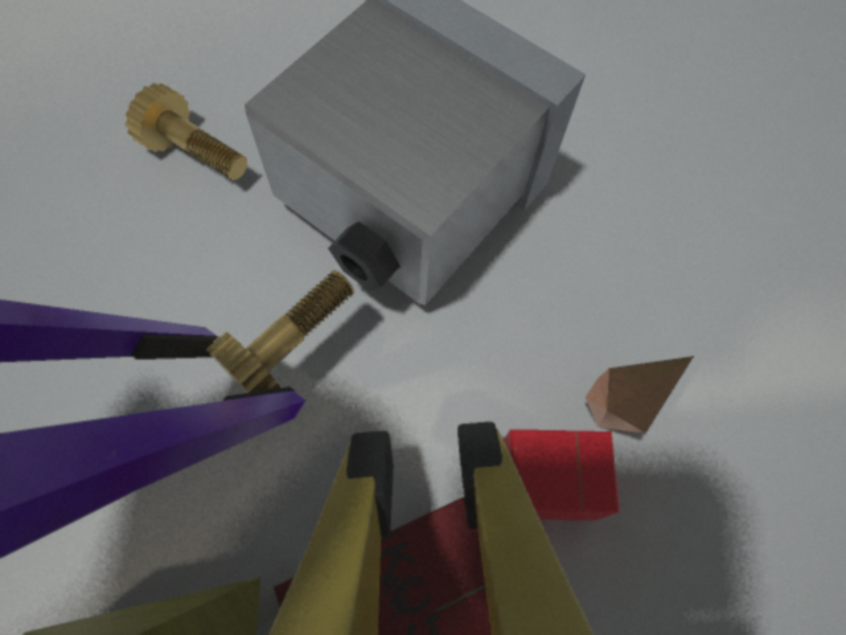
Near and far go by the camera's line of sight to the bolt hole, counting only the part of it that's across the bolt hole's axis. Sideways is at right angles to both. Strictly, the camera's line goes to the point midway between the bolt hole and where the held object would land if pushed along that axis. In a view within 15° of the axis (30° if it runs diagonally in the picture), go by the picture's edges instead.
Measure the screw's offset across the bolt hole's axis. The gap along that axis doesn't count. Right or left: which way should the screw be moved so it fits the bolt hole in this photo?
left

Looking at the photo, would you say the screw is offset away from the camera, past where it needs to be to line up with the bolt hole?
No

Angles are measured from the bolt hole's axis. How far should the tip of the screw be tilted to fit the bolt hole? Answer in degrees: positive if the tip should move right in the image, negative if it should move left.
-4°

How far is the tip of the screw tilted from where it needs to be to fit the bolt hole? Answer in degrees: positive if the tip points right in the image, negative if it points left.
+4°
